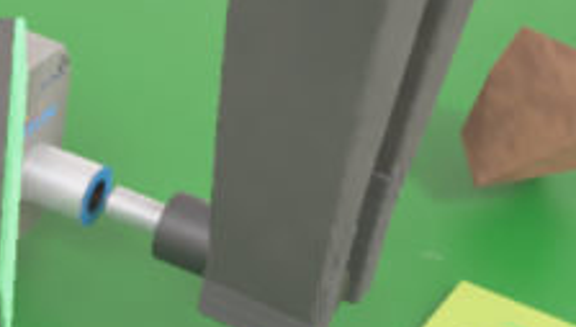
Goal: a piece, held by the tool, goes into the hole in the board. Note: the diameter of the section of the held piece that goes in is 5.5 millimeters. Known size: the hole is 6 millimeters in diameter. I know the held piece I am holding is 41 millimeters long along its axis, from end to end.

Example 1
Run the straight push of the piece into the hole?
Yes. It's lined up and straight, so guide it straight in.
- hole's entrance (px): [96, 196]
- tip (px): [109, 200]
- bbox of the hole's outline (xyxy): [87, 179, 105, 213]
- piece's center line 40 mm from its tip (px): [332, 290]
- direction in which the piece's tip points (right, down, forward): [-0.88, -0.34, 0.33]
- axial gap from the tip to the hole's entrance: 2 mm
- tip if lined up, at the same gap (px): [109, 201]
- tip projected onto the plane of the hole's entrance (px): [96, 195]
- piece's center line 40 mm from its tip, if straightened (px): [332, 289]
